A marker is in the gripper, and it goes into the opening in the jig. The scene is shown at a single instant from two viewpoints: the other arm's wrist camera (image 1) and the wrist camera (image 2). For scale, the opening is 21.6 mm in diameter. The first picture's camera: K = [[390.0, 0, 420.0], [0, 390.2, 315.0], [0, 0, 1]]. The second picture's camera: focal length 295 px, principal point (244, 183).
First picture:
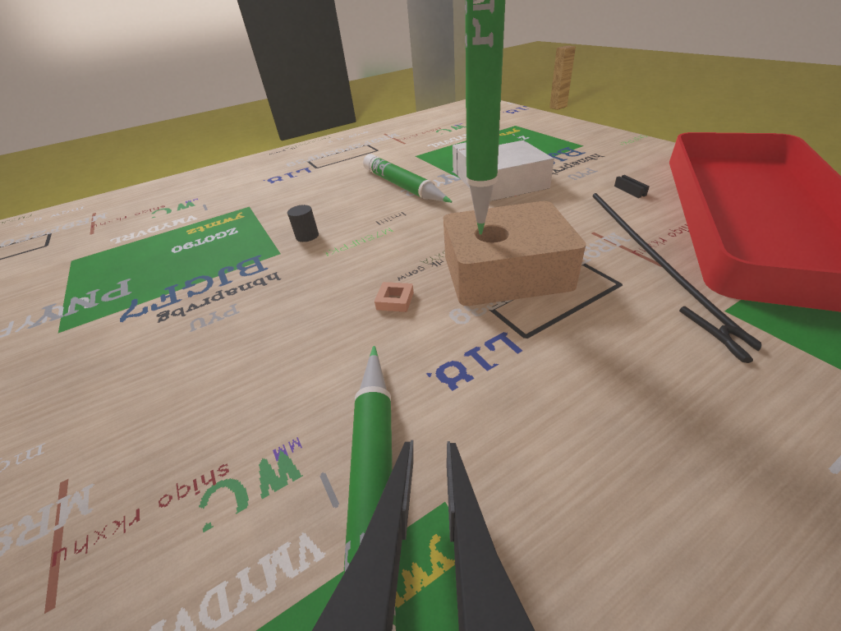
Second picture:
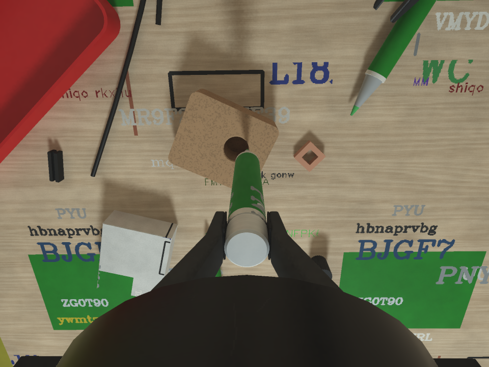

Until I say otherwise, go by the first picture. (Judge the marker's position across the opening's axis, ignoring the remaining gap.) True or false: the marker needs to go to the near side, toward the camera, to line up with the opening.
False
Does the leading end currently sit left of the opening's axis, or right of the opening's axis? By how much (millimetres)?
7.4 mm left
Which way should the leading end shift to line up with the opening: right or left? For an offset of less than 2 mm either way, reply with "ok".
right
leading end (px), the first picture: (480, 233)
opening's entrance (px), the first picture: (492, 233)
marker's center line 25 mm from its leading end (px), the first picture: (481, 196)
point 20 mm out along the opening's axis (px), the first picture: (493, 204)
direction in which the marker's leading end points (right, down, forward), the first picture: [0.08, 0.75, 0.66]
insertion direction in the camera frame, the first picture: [0.09, 0.75, 0.66]
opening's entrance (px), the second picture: (236, 149)
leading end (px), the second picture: (247, 150)
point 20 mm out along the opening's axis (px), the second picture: (235, 155)
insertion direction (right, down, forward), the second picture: [0.01, -0.37, 0.93]
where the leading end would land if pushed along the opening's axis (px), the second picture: (247, 149)
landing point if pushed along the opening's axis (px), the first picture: (480, 238)
